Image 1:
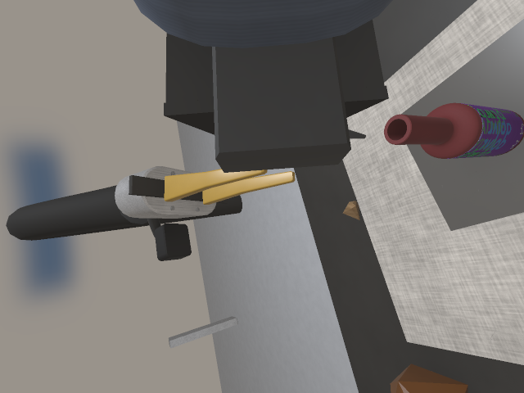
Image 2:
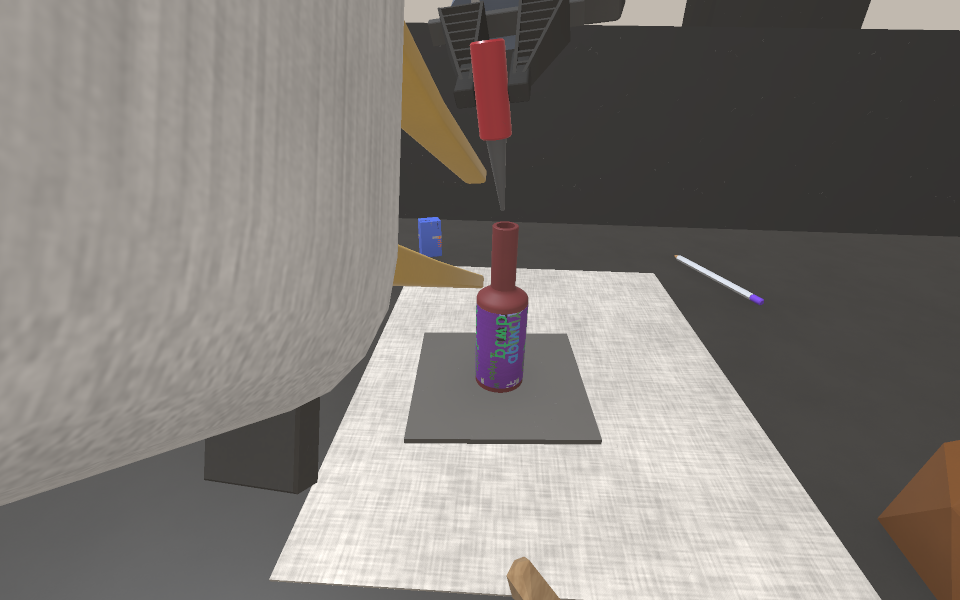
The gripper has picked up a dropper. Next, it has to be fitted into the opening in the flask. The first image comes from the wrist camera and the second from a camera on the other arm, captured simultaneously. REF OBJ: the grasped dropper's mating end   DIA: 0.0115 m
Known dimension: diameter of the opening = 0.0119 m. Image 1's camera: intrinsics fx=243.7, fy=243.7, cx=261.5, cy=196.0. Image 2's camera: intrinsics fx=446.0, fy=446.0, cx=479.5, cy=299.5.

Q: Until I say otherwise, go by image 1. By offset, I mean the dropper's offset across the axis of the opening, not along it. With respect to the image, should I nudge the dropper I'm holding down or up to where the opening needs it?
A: up
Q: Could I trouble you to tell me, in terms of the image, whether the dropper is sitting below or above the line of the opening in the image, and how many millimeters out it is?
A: Below, 4 mm
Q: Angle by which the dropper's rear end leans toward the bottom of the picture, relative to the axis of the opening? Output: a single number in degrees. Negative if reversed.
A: -5
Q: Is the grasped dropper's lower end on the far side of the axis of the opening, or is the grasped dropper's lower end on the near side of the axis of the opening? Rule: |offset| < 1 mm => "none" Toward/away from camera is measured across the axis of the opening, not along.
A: Far side
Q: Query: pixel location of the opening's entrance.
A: (396,129)
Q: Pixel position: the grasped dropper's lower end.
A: (364,136)
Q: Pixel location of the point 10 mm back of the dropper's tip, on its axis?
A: (351,134)
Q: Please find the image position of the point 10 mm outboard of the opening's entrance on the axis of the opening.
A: (385,129)
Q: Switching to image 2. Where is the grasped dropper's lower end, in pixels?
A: (502,210)
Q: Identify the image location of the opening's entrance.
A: (505,225)
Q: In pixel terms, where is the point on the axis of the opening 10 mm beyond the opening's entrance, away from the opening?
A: (506,210)
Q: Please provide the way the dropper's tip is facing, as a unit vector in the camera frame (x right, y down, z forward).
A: [0.11, 0.87, 0.48]
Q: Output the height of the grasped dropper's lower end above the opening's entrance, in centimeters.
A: 1.3 cm
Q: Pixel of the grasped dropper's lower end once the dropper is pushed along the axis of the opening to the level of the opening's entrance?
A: (501,231)
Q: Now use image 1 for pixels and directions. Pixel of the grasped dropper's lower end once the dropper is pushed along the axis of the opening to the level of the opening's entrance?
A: (379,136)
